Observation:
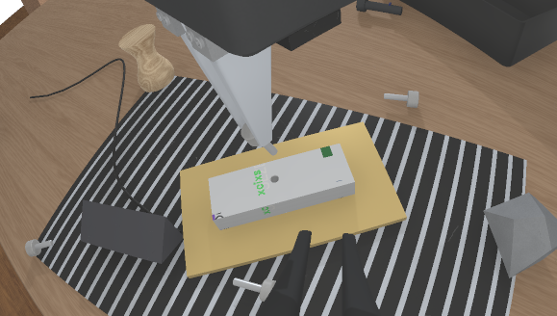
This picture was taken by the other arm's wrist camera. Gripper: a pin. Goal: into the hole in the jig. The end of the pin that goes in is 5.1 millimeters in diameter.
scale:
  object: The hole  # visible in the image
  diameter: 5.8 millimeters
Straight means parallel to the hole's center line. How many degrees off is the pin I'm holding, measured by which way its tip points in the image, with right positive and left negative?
17°

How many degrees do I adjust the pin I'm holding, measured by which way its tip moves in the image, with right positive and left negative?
-17°

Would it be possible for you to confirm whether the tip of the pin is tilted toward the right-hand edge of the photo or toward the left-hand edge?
It is tilted toward the right-hand edge.

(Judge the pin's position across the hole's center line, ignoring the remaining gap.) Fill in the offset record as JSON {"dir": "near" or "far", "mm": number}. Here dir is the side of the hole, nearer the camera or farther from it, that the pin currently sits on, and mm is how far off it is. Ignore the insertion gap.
{"dir": "far", "mm": 2}

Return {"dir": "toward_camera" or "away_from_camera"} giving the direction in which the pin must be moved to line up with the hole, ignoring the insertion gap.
{"dir": "toward_camera"}

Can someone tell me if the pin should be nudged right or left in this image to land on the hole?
It should be nudged left.
